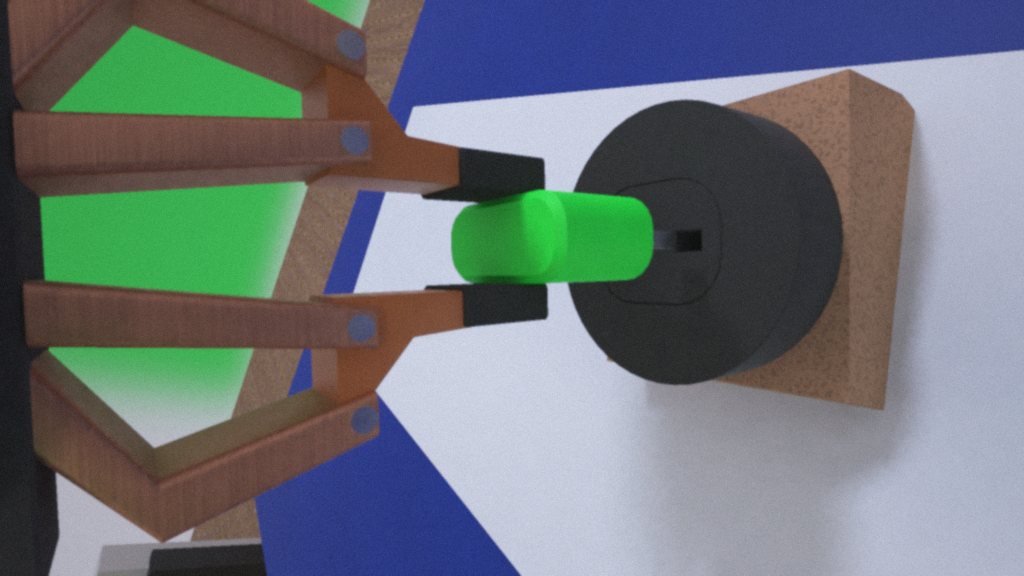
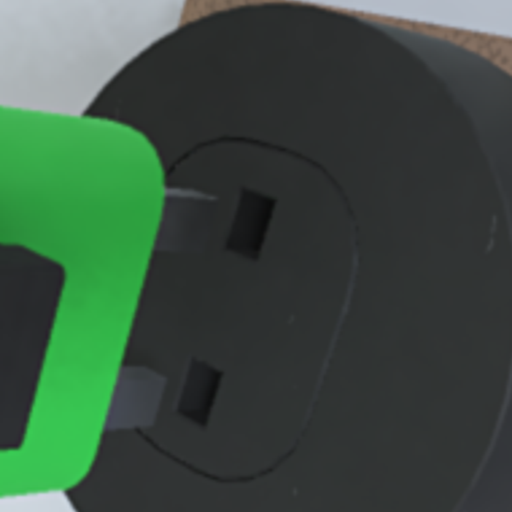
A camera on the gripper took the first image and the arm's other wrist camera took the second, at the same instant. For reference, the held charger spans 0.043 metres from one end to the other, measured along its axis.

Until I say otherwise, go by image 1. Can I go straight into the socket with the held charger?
Yes. It's lined up and straight, so push it straight in.
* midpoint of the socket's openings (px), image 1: (652,243)
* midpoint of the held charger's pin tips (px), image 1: (631,242)
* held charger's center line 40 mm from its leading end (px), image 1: (508,240)
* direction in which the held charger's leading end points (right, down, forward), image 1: [0.81, -0.04, 0.59]
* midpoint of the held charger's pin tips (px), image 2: (175,311)
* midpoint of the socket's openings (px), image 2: (221,310)
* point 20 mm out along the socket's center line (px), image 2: (106,310)
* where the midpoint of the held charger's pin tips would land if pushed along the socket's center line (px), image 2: (222,311)
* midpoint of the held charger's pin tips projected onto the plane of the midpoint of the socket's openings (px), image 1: (652,243)

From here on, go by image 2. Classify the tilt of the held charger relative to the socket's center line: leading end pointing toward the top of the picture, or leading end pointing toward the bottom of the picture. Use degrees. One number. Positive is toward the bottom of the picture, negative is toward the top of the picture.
0
